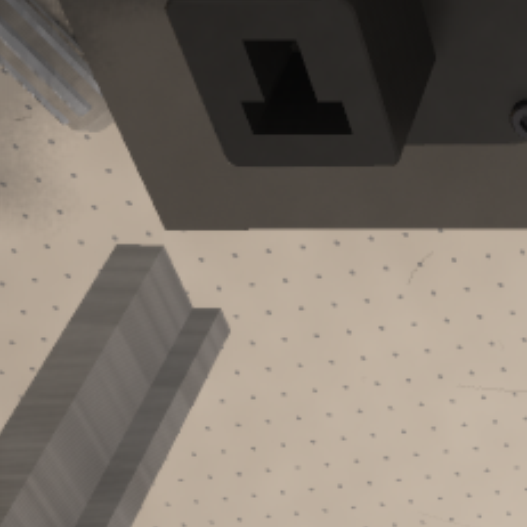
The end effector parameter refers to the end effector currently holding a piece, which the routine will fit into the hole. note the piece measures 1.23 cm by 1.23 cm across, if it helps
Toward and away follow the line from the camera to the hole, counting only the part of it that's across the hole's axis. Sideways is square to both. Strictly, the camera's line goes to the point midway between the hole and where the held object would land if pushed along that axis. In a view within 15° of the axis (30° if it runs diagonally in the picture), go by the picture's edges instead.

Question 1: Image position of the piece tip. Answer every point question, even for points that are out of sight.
[161, 288]
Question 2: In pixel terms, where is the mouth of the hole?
[286, 88]
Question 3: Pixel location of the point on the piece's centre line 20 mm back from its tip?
[96, 401]
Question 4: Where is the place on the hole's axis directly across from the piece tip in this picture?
[193, 286]
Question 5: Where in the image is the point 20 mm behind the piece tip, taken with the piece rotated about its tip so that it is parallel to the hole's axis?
[106, 401]
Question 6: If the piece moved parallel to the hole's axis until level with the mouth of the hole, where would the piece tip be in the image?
[258, 89]
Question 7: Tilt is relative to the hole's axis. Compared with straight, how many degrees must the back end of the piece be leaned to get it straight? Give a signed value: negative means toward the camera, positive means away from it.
-2°
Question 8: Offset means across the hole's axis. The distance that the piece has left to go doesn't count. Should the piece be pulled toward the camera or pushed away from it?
pulled
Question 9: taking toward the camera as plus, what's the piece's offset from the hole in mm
-2.5 mm
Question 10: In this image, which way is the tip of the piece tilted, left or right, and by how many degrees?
Right, 2 degrees
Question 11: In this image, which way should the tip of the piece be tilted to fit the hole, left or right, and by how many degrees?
Left, 2 degrees
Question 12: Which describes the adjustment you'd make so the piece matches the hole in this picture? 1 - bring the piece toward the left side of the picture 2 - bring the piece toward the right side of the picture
2
